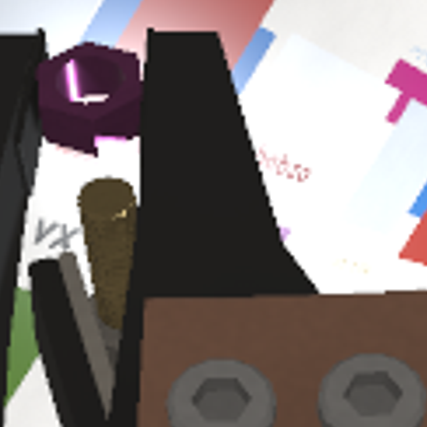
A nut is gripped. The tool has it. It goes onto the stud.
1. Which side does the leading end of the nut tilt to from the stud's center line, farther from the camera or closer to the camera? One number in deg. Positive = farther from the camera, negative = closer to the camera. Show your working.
If it were straight, the nut would be seen about 46° from end-on
It's seen about 46° from end-on
Its tail end leans 46 - 46 = 0°
So: 0

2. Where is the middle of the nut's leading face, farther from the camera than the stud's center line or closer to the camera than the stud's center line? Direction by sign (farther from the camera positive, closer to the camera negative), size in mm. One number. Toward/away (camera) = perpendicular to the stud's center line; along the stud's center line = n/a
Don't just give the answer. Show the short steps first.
Leading end at x=94, y=118, stud at x=106, y=195
Gap along the axis ≈ 8.7 mm
Pushed straight on, it lands at x=103, y=179
Its miss has a component of 16.3 px farther from the camera
Scale that way ≈ 7.31 px/mm
Offset = 16.3 / 7.31 = 2.2 mm
So: 2.2

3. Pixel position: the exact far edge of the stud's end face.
x=103, y=174

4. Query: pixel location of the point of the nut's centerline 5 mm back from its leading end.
x=89, y=79

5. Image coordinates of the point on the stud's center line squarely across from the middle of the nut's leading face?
x=97, y=134

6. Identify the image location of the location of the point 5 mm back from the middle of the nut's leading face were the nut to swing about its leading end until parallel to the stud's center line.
x=89, y=79
